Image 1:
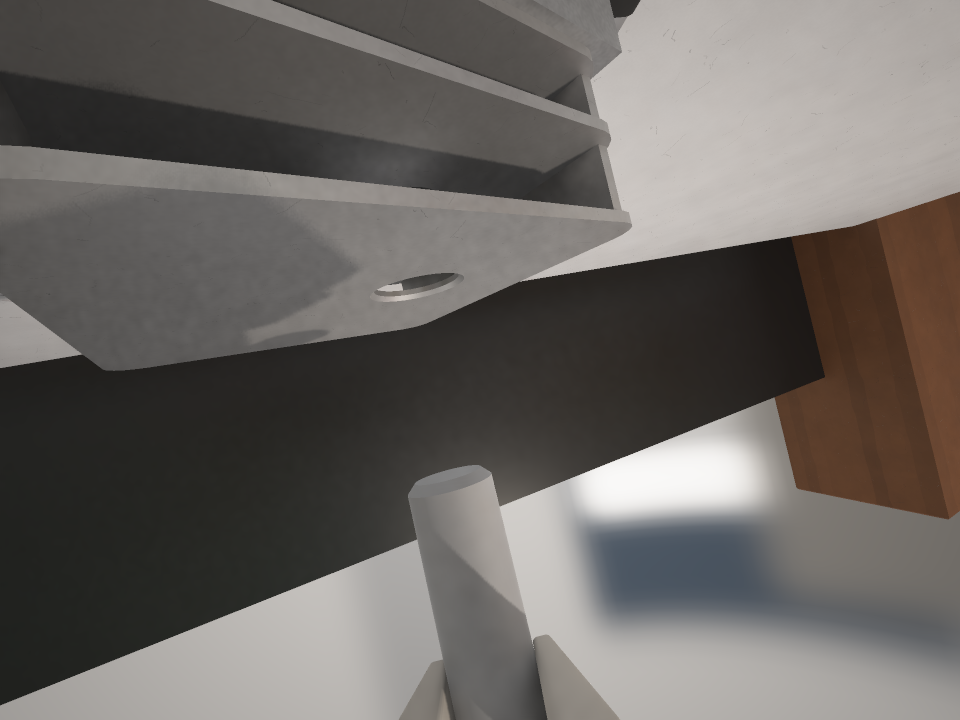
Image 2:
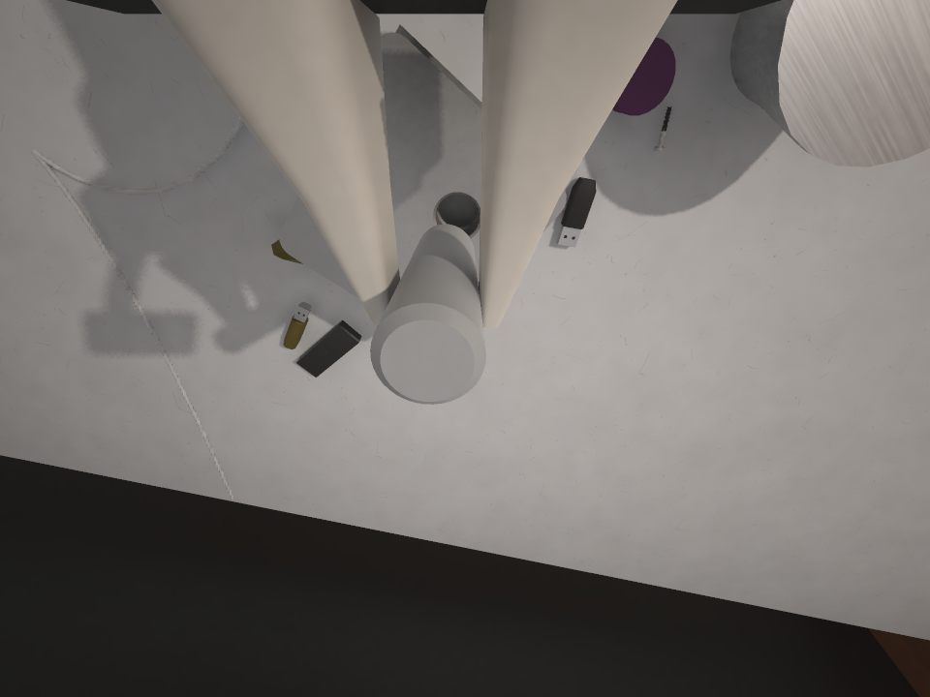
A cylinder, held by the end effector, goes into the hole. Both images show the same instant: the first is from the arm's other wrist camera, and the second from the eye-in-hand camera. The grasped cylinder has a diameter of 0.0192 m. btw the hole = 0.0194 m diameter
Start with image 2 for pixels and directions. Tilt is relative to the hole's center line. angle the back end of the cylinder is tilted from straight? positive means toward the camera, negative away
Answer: +7°
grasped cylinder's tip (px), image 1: (448, 474)
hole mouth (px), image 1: (418, 288)
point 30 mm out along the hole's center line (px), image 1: (449, 417)
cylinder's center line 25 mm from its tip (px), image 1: (474, 589)
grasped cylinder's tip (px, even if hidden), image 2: (446, 252)
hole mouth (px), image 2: (457, 218)
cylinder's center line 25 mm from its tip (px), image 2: (442, 273)
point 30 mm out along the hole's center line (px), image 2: (456, 240)
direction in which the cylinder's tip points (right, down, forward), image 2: [-0.01, -0.46, 0.89]
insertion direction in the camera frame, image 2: [0.00, -0.56, 0.83]
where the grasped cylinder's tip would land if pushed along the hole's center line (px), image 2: (450, 218)
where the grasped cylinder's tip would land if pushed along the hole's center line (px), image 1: (404, 291)
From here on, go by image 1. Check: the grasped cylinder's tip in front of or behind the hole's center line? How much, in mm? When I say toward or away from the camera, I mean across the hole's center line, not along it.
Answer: behind, 0.4 mm
